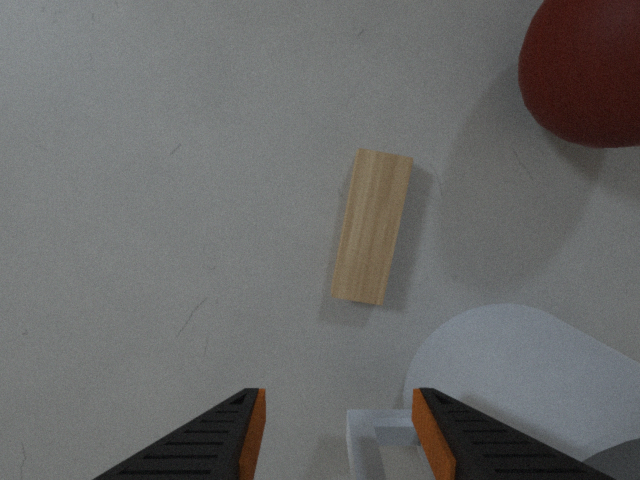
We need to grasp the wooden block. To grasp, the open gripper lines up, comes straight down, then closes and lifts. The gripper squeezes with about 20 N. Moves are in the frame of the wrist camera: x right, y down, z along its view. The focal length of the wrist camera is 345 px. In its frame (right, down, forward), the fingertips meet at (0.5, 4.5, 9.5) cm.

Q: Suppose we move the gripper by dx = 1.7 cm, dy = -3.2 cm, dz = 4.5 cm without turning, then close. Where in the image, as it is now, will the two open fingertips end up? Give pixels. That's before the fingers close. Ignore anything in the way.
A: (325, 272) and (424, 273)

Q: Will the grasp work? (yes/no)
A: yes

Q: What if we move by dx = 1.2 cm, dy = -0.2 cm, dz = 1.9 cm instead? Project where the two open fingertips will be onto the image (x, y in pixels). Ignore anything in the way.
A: (310, 369) and (432, 370)
